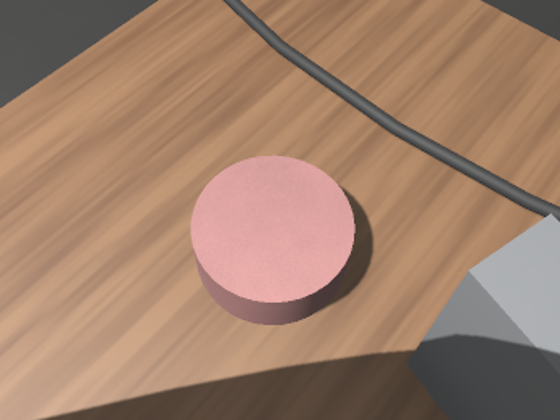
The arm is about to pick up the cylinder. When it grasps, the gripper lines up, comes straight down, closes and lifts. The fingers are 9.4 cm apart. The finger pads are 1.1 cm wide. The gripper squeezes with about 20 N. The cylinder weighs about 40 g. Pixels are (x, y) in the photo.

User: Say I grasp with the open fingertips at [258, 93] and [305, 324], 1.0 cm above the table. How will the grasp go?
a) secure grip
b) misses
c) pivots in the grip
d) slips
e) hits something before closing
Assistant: a
